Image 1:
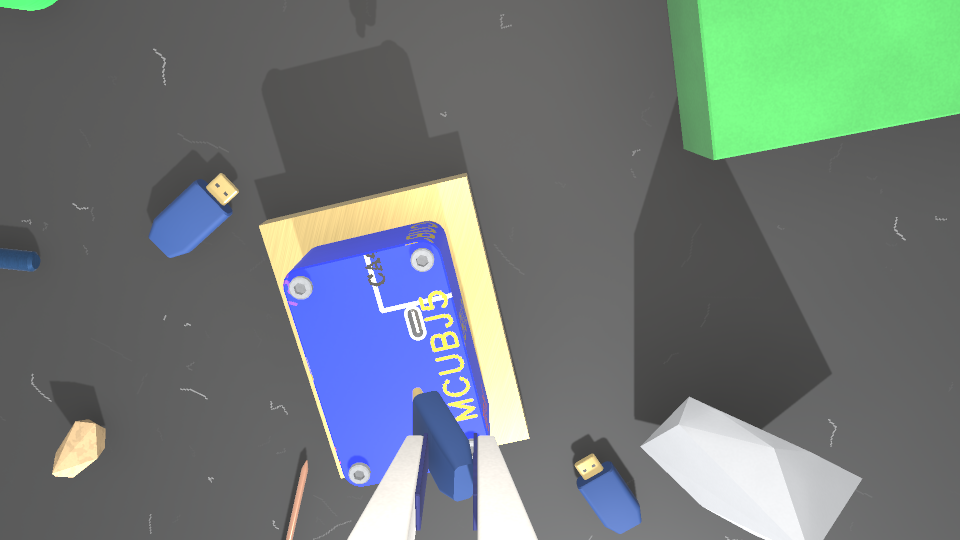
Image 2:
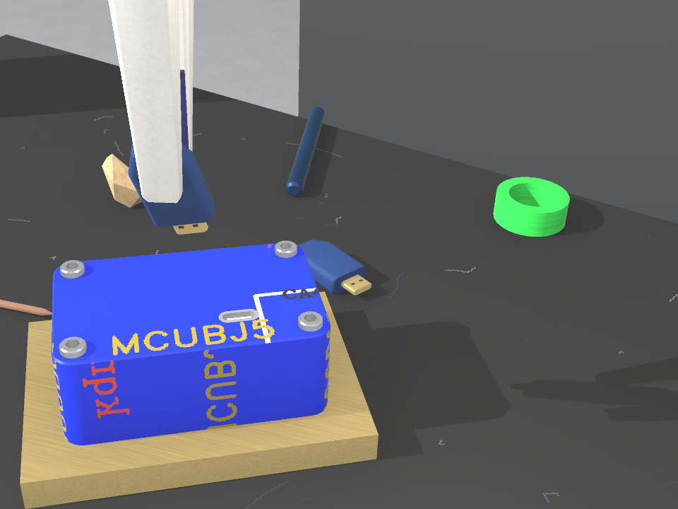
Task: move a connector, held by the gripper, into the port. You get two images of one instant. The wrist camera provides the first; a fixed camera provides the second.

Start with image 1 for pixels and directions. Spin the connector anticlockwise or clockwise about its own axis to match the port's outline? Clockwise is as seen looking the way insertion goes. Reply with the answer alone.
Anticlockwise

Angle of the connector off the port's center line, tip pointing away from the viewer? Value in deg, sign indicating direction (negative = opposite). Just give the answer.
-6

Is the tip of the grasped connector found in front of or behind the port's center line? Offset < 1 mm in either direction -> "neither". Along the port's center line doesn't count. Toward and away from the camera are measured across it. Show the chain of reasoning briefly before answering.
Image 1: tip at (416, 400), port at (415, 323)
Image 2: tip at (192, 229), port at (238, 315)
Let g be the gap along the axis, d the offset away from image 1's camera, and s the offset to the right in image 1
s ≈ 4.7 mm
In image 1 it looks 19.2 mm out along the axis: 0.35 g + 0.94 d - 0.03 s = 19.2
In image 2 it looks 21.9 mm out along the axis: 0.8 g + 0.19 d - 0.57 s = 21.9
Solving: g = 28.3 mm, d = 10.0 mm
Final answer: Behind

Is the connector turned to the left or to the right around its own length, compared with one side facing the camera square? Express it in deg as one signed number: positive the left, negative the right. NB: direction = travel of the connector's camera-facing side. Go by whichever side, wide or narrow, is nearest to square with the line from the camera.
-24

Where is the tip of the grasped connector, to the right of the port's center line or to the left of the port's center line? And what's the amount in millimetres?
Right, 4.7 mm

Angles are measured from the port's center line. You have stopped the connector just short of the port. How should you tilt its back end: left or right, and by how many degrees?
Left, 25°
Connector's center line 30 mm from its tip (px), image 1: (459, 475)
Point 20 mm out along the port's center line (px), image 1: (409, 348)
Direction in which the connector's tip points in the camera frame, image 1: [-0.39, -0.42, 0.82]
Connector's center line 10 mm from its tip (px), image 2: (181, 206)
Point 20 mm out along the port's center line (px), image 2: (237, 253)
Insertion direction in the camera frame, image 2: [-0.04, 0.84, 0.55]
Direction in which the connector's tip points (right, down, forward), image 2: [0.15, 0.55, 0.82]
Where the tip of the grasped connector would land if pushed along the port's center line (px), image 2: (197, 319)
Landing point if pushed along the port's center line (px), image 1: (424, 358)

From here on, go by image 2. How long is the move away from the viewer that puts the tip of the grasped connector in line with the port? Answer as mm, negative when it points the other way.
1.0

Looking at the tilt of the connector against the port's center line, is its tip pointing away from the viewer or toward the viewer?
Away

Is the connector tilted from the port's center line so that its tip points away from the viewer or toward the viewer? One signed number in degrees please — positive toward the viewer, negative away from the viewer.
-22

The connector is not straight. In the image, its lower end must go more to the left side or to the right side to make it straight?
left
